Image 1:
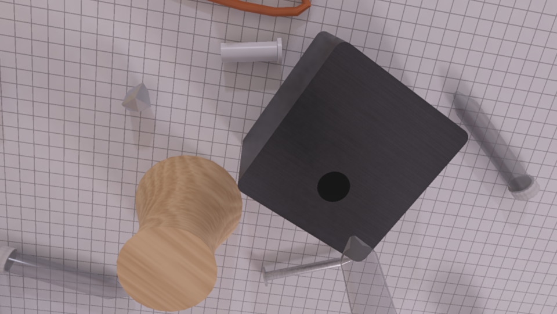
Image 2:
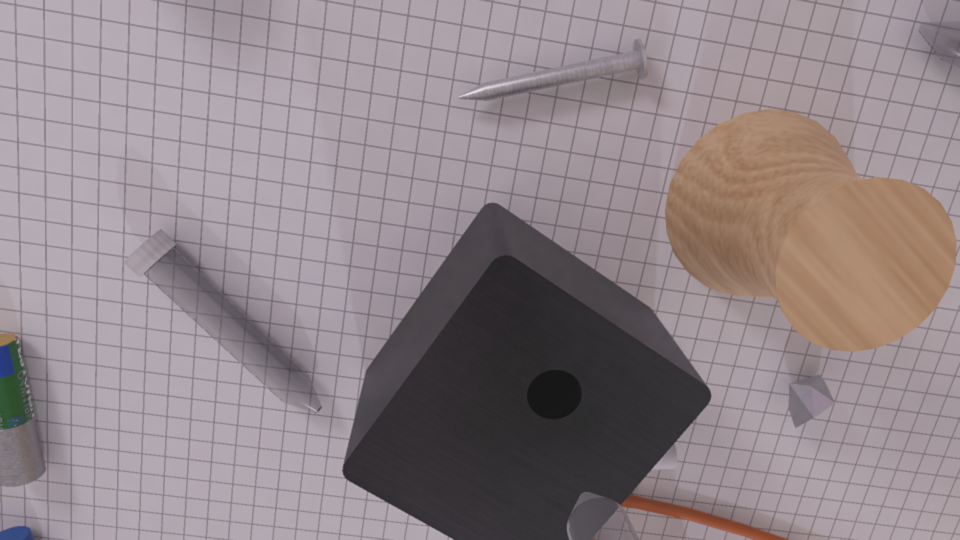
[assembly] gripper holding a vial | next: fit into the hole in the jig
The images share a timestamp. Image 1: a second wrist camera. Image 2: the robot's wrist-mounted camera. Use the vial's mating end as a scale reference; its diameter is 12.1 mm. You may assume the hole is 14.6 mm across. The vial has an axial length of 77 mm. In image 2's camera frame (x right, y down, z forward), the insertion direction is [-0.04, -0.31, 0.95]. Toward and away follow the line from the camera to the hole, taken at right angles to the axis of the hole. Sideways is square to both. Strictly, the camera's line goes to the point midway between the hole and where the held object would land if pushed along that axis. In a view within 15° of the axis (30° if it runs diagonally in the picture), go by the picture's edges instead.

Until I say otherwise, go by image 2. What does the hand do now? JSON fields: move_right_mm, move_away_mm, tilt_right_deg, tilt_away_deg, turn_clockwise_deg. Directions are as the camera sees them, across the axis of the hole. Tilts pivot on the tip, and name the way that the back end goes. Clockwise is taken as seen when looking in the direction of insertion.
{"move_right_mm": -0.4, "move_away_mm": -0.7, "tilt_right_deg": -3, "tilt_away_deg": 6, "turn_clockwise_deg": 0}
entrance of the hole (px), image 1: [333, 186]
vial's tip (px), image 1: [353, 239]
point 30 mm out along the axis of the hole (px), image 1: [346, 219]
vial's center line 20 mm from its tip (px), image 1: [364, 280]
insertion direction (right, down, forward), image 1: [-0.04, -0.34, 0.94]
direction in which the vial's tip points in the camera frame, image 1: [-0.02, -0.45, 0.89]
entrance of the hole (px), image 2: [554, 394]
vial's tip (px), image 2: [586, 498]
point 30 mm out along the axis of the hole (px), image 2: [572, 457]
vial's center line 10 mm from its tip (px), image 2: [596, 523]
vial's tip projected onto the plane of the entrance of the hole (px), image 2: [556, 396]
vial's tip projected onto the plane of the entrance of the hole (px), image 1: [332, 185]
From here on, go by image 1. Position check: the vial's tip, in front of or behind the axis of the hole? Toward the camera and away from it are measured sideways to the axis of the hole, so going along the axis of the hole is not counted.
in front
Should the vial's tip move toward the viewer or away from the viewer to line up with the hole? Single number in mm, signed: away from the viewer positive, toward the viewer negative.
0.7
